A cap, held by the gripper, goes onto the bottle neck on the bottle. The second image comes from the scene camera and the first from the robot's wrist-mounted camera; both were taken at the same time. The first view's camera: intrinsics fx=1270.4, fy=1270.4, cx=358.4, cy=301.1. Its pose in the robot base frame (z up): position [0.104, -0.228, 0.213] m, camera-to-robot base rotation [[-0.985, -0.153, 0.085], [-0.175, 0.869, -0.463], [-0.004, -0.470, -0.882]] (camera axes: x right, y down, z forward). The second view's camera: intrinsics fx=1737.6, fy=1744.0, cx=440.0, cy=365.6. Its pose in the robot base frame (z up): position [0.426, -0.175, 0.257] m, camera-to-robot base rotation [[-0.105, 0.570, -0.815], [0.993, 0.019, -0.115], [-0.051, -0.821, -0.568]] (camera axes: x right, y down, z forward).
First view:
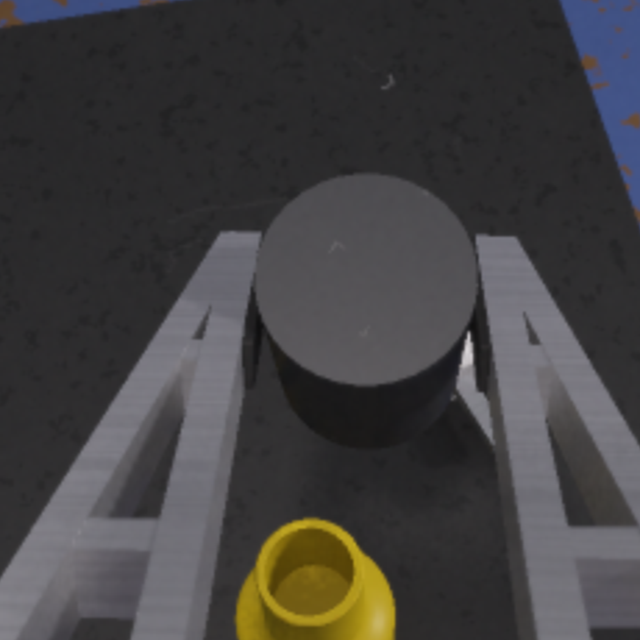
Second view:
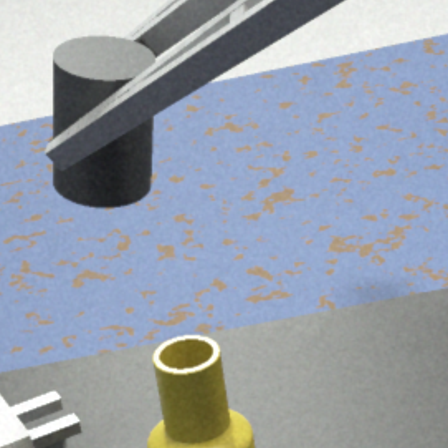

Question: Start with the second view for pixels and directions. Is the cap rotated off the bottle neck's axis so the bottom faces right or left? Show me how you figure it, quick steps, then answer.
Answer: Bottom at [102, 184]
20 mm back along its center line: [103, 98]
If it were straight, that would be at [86, 97]
The difference has a component of 17.0 px right
At about 4.98 px/mm, that's 17.0 / 4.98 = 3.4 mm
Its top leans asin(3.4 / 20) = 10° that way, so its bottom points left
Final answer: left
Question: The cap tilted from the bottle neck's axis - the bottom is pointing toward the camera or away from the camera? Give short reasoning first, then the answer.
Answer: If it were straight, the cap would be seen about 62° from end-on
It's seen about 60° from end-on
Its top leans 62 - 60 = 2° toward the camera, so its bottom points away from the camera
Final answer: away
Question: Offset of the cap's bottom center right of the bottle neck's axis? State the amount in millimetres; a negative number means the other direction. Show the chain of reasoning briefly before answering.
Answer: Bottom at [102, 184], bottle neck at [186, 353]
Gap along the axis ≈ 38.9 mm
Pushed straight on, it lands at [130, 338]
Its miss has a component of 52.5 px left
Scale that way ≈ 4.58 px/mm
Offset = 52.5 / 4.58 = 11.5 mm
Final answer: -11.5
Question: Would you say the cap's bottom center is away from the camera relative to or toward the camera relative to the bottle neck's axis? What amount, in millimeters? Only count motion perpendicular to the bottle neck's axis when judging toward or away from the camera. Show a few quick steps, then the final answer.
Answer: The second view: bottom at [102, 184], bottle neck at [186, 353]
The first view: bottom at [368, 361], bottle neck at [309, 571]
Let g be the gap along the axis, d the offset away from the second view's camera, and s the offset to the right in the second view
s ≈ -11.5 mm
In the second view it looks 37.8 mm out along the axis: 0.84 g + 0.55 d + 0.01 s = 37.8
In the first view it looks 9.7 mm across the axis (right is positive): 1.0 d + 0.01 s = 9.7
Solving: g = 38.7 mm, d = 9.8 mm
Final answer: away, 9.8 mm
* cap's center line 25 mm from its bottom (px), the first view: [366, 290]
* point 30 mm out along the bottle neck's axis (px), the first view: [299, 496]
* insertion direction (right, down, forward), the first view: [0.00, 0.47, 0.88]
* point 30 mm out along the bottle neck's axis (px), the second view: [167, 235]
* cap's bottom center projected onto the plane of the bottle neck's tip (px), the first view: [367, 480]
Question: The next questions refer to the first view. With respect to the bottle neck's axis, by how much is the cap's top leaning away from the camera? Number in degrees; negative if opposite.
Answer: -10
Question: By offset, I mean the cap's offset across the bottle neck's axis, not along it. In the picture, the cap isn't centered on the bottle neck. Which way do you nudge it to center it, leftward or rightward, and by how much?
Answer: Leftward, 8.7 mm
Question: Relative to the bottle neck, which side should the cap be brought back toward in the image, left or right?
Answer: Left
